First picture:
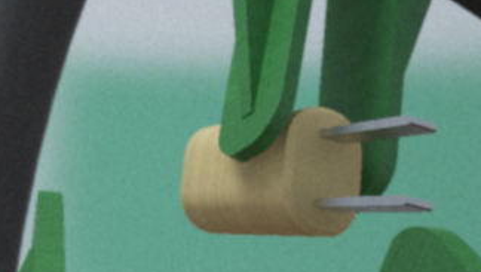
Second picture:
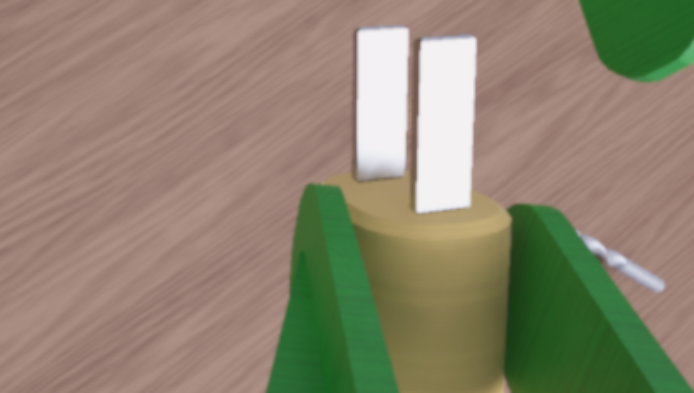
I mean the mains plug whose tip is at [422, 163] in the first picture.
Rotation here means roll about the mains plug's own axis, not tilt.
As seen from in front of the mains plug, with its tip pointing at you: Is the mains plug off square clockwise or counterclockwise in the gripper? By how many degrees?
Counterclockwise, 17.2°
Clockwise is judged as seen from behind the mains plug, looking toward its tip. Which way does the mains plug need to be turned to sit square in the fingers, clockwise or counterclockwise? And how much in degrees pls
Counterclockwise, 17.2°
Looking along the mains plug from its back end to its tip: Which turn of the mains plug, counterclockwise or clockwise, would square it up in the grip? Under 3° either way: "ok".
Counterclockwise
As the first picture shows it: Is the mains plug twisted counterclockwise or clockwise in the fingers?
Counterclockwise
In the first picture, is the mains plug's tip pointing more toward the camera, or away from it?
Toward
